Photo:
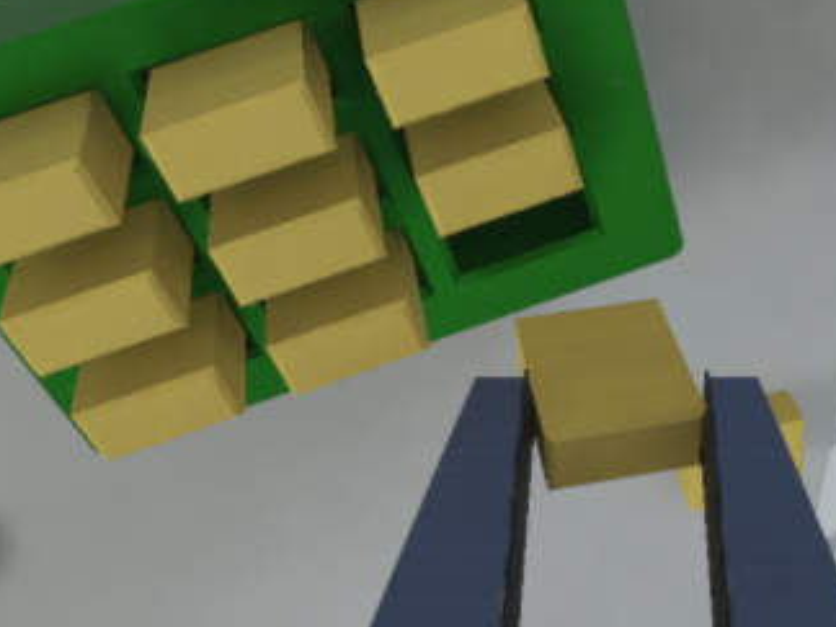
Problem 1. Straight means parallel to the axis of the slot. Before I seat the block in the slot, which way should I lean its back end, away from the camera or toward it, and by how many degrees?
Away from the camera, by 2.1 degrees.

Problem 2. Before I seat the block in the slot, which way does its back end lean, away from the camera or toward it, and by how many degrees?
Toward the camera, by 2.1 degrees.

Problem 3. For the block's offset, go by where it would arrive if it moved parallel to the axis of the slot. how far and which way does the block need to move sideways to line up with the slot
4.1 mm left

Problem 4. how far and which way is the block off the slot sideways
4.1 mm right

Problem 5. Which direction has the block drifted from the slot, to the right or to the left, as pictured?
It has drifted to the right.

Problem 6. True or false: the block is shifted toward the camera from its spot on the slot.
False

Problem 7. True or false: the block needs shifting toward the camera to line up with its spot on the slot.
True

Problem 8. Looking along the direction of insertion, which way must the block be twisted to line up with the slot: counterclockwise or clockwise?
counterclockwise

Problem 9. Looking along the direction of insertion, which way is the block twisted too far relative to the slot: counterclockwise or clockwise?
clockwise

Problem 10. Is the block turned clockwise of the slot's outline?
Yes.
